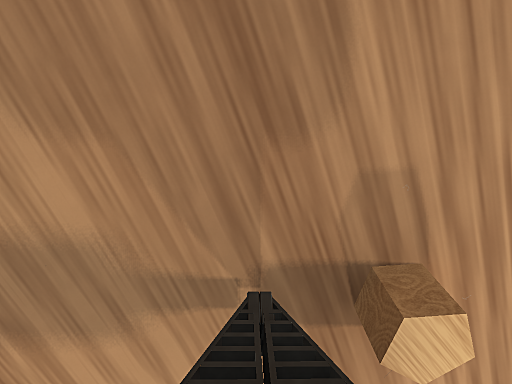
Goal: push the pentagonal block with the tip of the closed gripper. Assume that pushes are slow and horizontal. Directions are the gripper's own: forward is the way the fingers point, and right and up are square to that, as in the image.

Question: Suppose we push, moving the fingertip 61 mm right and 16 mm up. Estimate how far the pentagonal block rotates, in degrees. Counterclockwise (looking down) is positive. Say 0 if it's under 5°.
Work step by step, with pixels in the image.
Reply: The push goes from (258, 306) to (389, 279).
In the image, it goes mostly right.
The center of mass is at (409, 318). Projected to the push's height, it's at (401, 305).
The push's line passes above the center of mass.
Pushing right, above the center of mass, turns it clockwise.
Answer: -14
